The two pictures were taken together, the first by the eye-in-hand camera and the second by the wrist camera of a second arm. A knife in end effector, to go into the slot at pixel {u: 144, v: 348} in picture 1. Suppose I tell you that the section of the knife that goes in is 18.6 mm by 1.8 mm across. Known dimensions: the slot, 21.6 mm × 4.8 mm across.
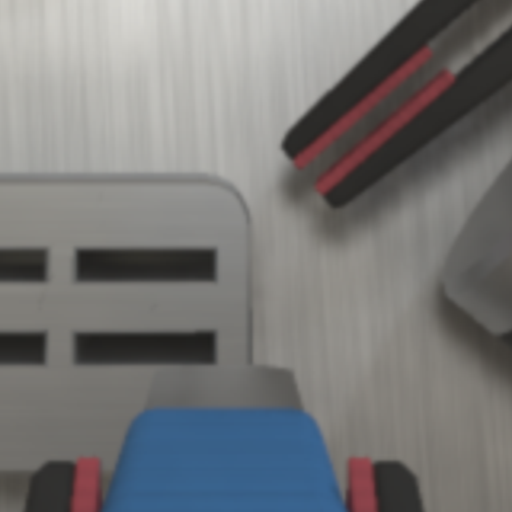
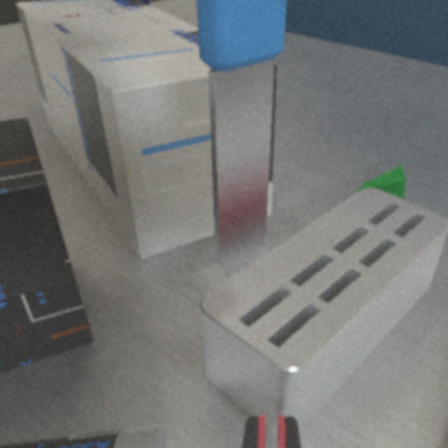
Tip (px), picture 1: [224, 368]
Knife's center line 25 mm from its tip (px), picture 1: [224, 397]
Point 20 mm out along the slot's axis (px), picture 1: [139, 367]
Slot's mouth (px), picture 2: [265, 305]
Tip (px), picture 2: [241, 268]
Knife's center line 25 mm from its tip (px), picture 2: [242, 192]
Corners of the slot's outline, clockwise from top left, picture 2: [238, 318], [280, 285], [291, 292], [248, 326]
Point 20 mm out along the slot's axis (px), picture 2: [267, 258]
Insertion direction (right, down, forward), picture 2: [-0.03, 0.79, 0.61]
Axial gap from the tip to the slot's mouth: 23.9 mm
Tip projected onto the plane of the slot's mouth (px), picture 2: [242, 325]
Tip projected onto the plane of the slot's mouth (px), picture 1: [221, 345]
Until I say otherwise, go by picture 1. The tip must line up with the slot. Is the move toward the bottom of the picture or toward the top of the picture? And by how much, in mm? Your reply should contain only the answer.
0.5 mm down
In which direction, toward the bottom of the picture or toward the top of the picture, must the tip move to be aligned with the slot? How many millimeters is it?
0.5 mm down
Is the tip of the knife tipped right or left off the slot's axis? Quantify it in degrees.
1° right
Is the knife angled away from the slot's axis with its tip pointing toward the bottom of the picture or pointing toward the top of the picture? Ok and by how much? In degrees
0°
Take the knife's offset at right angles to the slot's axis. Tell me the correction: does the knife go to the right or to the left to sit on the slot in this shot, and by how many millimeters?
To the left, 12.0 millimeters
